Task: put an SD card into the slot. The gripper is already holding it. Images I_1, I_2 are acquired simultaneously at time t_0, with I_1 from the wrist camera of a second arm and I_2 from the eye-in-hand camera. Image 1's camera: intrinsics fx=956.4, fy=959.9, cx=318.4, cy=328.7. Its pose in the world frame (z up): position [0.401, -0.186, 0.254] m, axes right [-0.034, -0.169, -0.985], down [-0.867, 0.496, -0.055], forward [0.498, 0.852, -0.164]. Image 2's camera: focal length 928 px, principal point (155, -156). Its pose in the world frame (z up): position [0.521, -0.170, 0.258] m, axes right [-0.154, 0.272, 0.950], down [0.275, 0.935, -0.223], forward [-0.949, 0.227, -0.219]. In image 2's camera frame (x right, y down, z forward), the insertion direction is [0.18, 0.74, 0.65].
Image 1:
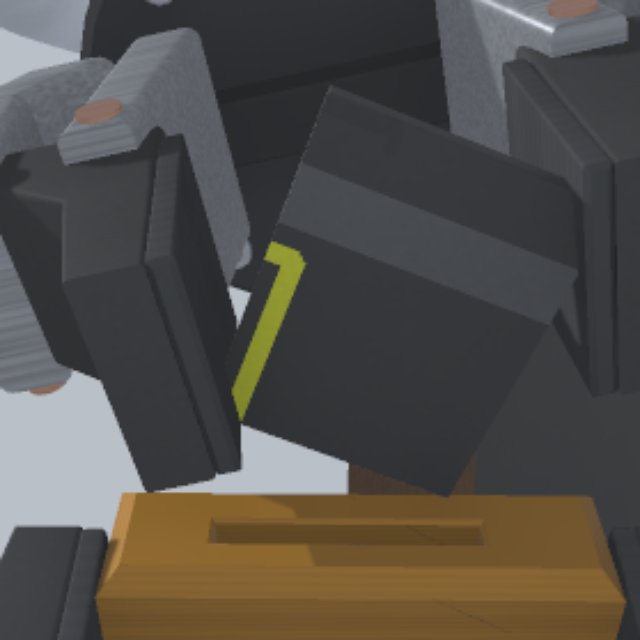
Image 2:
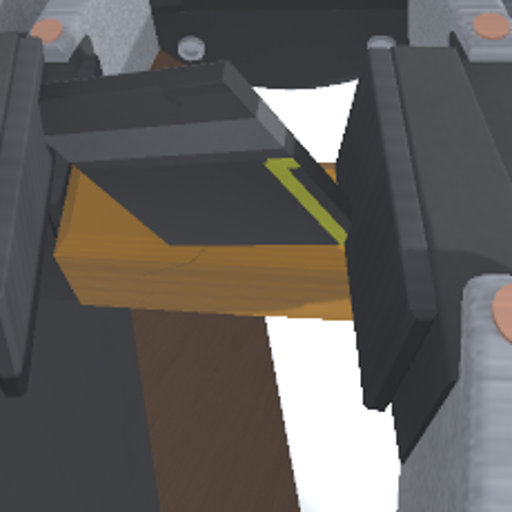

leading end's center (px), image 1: (329, 450)
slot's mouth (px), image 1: (347, 531)
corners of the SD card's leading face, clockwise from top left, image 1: (210, 400), (446, 485), (447, 499), (205, 413)
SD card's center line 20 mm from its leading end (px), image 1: (413, 274)
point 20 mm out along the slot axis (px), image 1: (352, 350)
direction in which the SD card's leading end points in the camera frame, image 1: [-0.34, 0.79, 0.50]
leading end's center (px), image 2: (266, 236)
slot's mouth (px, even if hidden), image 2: (257, 200)
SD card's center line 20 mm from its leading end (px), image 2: (174, 148)
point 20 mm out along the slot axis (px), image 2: (236, 105)
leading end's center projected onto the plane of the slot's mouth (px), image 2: (270, 254)
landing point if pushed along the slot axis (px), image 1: (328, 484)
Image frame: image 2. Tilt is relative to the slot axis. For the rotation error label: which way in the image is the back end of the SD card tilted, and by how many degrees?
Left, 19.8°
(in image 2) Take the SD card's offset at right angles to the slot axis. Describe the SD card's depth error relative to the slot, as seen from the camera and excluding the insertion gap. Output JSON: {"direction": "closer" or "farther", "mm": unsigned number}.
{"direction": "closer", "mm": 6}
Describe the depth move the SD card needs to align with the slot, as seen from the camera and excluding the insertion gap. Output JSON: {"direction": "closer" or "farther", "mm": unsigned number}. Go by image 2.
{"direction": "farther", "mm": 6}
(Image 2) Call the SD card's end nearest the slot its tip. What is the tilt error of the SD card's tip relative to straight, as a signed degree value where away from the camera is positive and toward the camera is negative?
-3.9°
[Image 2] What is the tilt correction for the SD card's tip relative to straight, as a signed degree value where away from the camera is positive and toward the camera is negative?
+3.9°
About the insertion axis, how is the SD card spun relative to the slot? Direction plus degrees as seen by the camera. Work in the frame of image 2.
CW 5.7°
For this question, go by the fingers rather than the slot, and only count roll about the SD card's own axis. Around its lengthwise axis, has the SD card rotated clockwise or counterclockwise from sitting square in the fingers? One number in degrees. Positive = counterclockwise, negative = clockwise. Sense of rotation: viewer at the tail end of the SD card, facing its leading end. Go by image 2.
-11.6
